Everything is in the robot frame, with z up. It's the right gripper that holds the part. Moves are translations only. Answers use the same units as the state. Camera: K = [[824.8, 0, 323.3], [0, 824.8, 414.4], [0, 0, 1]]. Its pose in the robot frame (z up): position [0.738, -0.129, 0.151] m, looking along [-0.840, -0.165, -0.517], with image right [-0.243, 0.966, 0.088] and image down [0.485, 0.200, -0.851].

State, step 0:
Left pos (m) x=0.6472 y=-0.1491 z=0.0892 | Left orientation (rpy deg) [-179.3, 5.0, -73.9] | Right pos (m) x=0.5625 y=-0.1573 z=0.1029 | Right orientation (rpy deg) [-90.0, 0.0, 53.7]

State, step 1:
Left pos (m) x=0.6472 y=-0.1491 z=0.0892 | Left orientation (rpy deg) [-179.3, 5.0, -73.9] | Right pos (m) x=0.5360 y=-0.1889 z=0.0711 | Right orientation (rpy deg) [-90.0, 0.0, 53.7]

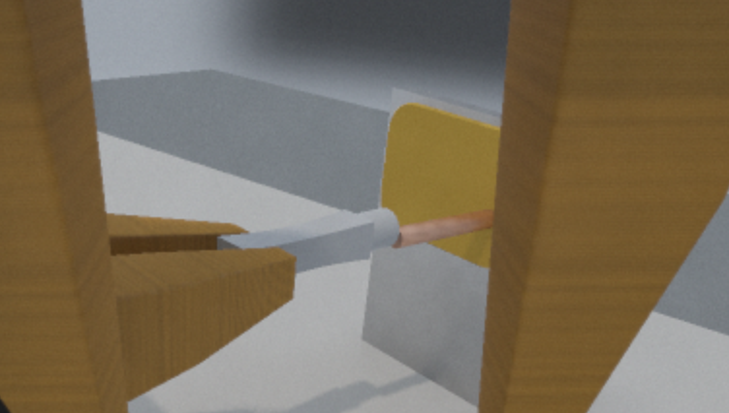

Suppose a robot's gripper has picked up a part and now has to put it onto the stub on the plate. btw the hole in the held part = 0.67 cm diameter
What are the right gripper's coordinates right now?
x=0.5360 y=-0.1889 z=0.0711

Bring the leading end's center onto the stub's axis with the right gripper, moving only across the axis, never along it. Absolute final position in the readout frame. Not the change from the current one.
x=0.5383 y=-0.1858 z=0.0689
